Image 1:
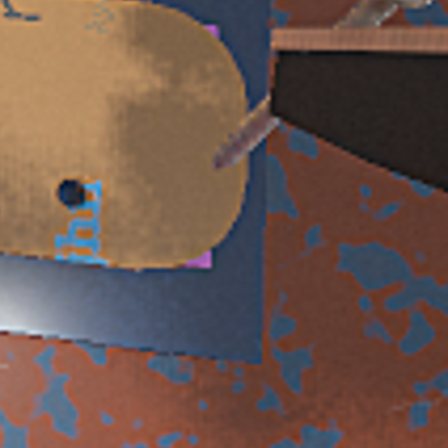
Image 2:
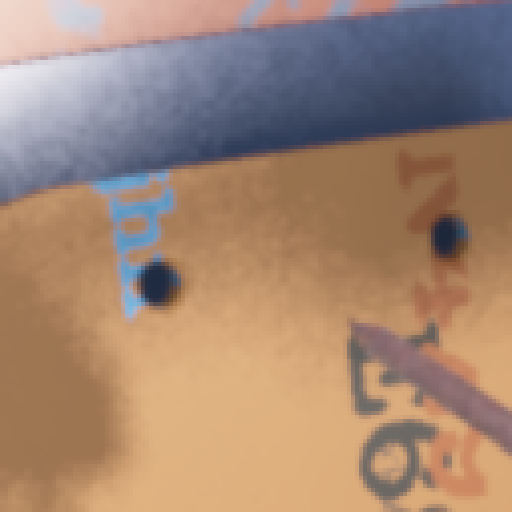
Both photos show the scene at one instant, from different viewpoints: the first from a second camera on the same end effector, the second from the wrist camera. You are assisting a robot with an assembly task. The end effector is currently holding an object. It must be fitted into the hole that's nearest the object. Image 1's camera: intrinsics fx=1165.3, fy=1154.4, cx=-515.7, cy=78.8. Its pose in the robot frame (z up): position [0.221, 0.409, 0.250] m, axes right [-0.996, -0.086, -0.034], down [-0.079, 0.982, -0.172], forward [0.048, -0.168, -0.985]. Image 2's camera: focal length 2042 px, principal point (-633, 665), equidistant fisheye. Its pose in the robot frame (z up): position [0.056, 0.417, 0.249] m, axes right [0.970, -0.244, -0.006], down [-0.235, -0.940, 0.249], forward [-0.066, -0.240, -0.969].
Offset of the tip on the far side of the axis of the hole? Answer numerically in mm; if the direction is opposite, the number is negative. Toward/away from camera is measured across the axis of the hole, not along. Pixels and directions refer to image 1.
-1
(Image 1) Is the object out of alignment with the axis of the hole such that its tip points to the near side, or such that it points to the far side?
far side
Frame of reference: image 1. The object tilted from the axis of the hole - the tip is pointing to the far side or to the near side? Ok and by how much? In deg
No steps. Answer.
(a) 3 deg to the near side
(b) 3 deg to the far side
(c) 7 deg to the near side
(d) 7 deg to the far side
b
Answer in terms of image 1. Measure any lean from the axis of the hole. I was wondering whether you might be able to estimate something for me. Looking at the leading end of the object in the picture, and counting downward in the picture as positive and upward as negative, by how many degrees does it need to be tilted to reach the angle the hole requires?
-20°
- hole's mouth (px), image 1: (73, 193)
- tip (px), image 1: (212, 169)
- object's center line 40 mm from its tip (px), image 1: (372, 9)
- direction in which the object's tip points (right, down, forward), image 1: [0.13, 0.48, 0.87]
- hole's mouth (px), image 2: (162, 285)
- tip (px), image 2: (348, 322)
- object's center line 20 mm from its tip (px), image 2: (495, 422)
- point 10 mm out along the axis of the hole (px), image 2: (199, 292)
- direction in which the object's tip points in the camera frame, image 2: [-0.19, -0.50, 0.84]
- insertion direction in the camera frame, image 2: [0.01, -0.25, 0.97]
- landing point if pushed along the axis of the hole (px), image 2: (168, 284)
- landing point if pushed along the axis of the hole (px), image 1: (69, 192)
